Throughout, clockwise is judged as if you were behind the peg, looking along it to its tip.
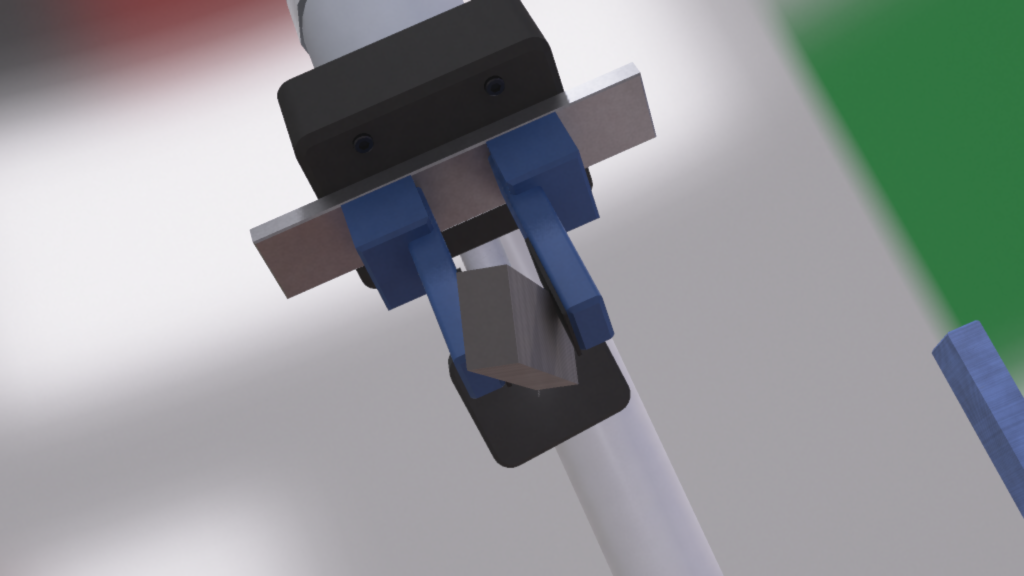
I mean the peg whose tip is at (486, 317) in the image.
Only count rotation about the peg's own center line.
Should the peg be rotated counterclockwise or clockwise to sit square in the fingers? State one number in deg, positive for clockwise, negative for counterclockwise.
17
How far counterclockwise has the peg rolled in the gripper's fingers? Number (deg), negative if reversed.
17
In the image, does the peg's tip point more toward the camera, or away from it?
Toward
